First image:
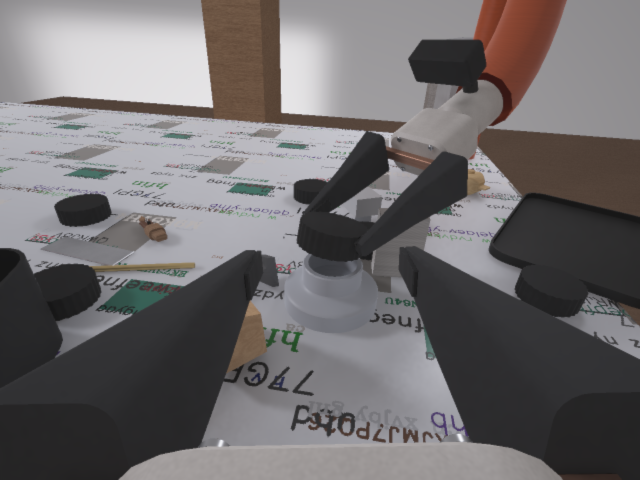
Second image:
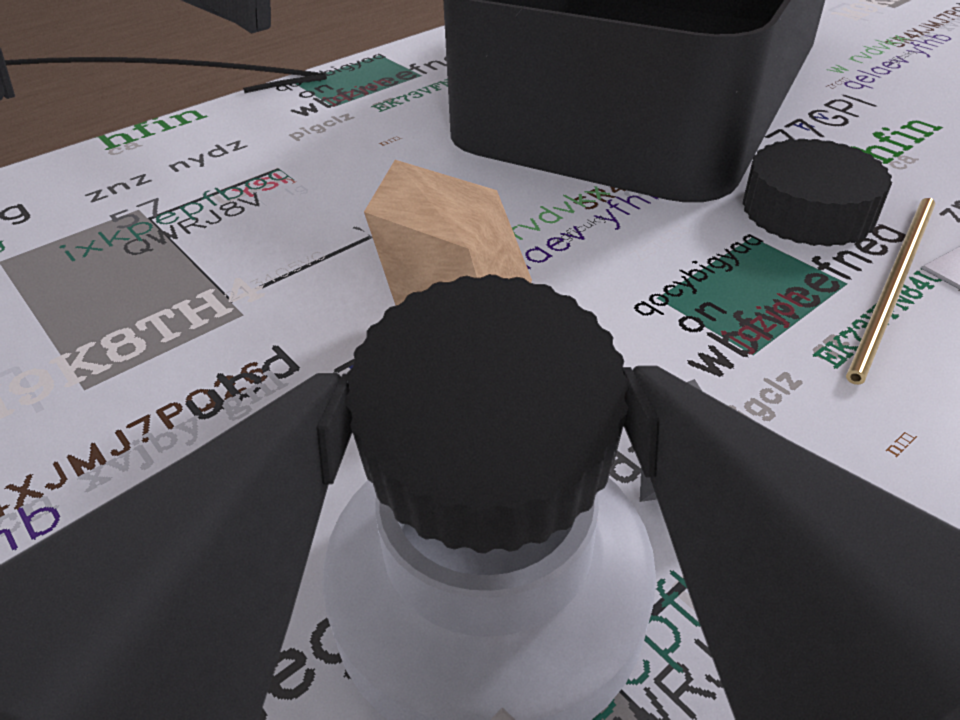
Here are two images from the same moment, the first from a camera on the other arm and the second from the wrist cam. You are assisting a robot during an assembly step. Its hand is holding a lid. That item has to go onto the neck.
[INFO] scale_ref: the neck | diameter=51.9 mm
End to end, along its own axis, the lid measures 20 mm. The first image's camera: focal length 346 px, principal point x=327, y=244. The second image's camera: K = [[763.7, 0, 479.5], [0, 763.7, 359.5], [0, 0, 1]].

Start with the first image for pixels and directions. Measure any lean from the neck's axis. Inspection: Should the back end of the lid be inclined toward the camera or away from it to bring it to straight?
The back end should be inclined 8° toward the camera.

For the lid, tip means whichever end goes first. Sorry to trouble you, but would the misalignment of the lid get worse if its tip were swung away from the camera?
No

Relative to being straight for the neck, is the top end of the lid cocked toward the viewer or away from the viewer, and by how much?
Away from the viewer, 8°

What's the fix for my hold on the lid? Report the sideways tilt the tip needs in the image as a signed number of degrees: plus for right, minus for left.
8°

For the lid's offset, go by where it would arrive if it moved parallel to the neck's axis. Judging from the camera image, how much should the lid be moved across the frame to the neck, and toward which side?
3 mm toward the right

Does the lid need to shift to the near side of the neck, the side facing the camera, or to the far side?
far

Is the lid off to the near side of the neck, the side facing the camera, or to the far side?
near

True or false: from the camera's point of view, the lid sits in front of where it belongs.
True
